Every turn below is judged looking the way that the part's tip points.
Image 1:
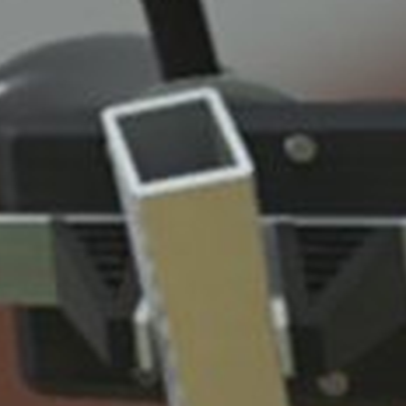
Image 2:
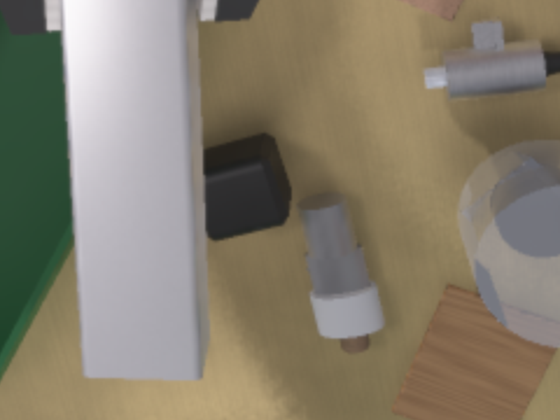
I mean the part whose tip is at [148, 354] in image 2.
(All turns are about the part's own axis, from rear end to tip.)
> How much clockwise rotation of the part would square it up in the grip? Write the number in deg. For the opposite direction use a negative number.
-14.0
